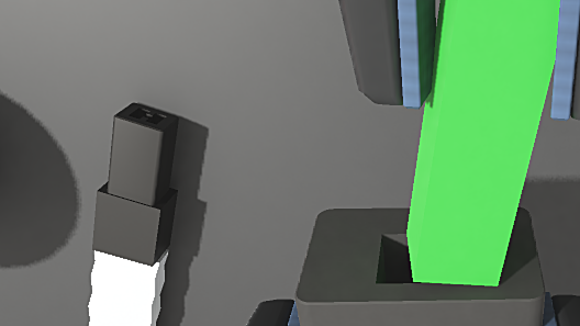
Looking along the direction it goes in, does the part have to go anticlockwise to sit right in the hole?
No
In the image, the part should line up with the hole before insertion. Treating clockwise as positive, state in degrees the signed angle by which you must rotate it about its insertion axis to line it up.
+7°
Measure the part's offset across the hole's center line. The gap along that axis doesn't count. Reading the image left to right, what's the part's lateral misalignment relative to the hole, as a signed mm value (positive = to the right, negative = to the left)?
+5 mm
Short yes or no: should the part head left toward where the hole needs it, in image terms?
Yes
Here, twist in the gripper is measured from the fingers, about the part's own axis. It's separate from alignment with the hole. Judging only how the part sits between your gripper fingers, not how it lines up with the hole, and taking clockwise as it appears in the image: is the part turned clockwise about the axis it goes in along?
No
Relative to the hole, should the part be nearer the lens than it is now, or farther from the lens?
Farther
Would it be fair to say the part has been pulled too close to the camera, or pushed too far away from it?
pulled
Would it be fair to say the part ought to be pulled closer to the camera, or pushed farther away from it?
pushed
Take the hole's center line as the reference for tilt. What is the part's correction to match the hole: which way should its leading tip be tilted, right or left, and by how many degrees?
Right, 10 degrees
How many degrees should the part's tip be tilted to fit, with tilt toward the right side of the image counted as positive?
10°
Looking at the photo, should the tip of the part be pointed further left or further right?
It should be pointed further right.
